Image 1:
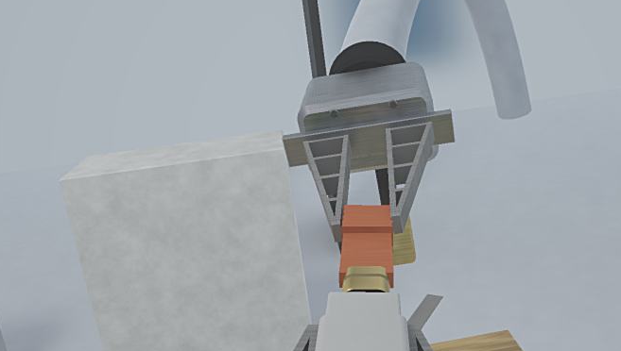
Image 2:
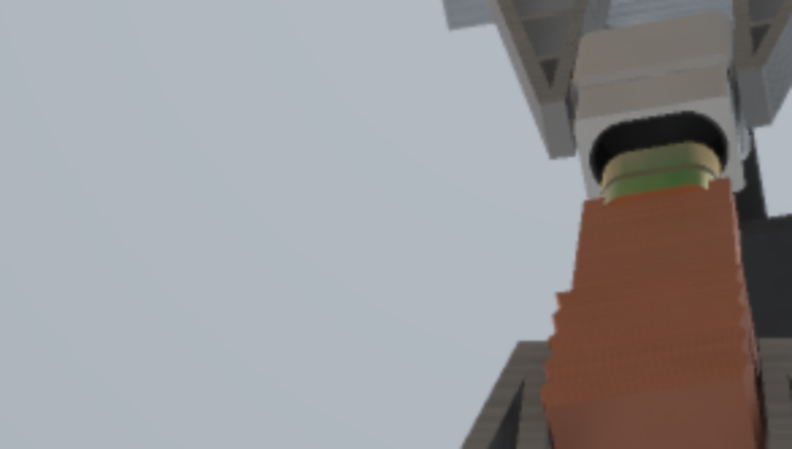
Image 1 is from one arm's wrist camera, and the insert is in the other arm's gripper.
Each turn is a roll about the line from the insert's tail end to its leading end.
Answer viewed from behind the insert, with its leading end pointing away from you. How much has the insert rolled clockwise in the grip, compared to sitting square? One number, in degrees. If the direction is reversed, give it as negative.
-9.5

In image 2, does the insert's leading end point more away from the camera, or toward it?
Away

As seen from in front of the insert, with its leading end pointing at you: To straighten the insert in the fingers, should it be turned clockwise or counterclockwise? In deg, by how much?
9.5° counterclockwise
